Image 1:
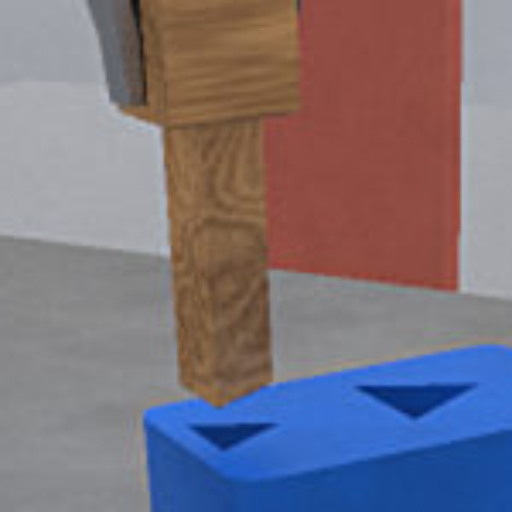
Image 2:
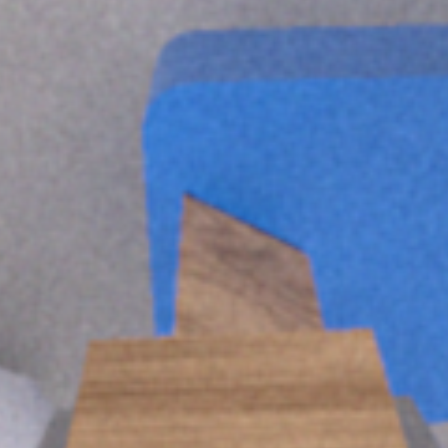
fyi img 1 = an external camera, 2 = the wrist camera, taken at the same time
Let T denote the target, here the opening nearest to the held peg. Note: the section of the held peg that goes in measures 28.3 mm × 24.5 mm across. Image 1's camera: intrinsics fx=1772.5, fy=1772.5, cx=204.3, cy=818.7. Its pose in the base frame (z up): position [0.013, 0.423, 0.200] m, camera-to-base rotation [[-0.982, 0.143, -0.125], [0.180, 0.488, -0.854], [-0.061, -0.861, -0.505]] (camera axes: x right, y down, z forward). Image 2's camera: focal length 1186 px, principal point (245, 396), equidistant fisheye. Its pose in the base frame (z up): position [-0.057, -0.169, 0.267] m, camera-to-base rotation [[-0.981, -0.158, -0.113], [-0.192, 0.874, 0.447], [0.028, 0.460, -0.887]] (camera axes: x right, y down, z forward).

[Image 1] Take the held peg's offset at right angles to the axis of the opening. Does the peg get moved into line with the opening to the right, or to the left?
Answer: right

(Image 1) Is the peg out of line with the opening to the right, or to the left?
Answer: left

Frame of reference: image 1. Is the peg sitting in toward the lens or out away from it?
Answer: out

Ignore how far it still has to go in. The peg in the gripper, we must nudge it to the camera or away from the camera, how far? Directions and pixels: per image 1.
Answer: To the camera, 3.0 mm.

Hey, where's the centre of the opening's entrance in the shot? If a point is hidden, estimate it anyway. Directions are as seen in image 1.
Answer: (229, 433)

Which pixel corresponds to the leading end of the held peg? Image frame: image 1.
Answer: (223, 394)

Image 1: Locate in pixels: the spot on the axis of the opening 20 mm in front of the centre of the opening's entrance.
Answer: (226, 366)

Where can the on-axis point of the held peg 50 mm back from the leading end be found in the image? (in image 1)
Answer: (213, 220)

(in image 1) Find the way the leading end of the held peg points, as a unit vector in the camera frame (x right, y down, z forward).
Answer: [0.06, 0.86, 0.50]

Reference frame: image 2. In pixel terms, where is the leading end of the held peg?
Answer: (227, 257)

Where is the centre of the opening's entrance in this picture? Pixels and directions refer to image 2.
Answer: (227, 253)

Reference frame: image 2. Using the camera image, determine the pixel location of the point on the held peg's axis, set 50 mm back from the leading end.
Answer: (231, 365)

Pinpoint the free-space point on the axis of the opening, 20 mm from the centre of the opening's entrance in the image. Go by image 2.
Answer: (228, 289)

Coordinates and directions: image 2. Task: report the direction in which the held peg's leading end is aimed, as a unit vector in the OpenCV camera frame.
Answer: [-0.03, -0.46, 0.89]

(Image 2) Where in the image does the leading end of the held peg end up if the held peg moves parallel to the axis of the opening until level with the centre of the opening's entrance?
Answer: (226, 239)

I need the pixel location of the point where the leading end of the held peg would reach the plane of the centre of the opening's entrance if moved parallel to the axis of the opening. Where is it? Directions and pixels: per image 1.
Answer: (225, 430)
